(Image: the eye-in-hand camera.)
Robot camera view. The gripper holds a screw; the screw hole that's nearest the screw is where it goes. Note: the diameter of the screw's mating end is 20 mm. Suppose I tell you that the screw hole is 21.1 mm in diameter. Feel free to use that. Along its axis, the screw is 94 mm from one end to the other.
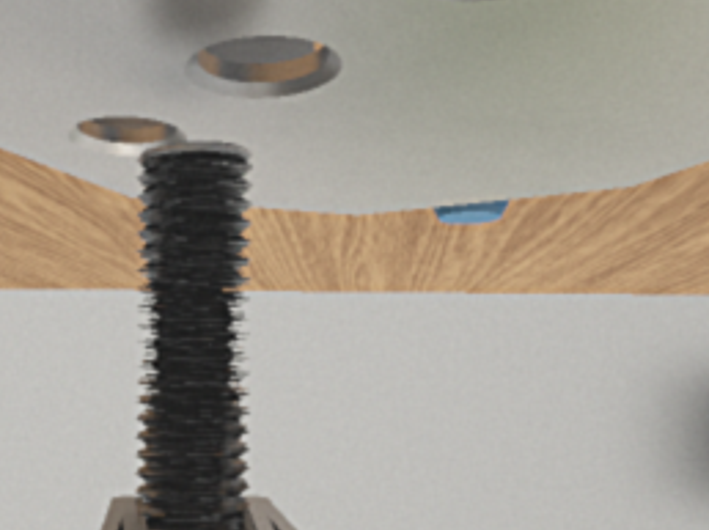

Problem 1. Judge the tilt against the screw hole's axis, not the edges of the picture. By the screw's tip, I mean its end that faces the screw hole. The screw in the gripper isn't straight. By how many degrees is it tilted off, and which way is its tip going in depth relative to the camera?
5°, tip toward the camera
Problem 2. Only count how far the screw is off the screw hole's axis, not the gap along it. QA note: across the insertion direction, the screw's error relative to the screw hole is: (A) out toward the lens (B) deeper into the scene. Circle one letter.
B
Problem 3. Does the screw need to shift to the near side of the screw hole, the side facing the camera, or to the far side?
near
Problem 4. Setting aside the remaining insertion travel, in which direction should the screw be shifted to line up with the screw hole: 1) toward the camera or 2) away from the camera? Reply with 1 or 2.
1
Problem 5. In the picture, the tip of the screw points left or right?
left
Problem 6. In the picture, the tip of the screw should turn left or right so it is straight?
right
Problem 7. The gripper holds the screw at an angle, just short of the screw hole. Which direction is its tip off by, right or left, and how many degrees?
Left, 2 degrees
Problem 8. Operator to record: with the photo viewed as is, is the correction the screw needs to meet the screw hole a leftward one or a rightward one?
Rightward
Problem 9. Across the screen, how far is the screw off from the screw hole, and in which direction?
10.4 mm to the left
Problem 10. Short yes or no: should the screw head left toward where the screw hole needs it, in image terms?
No
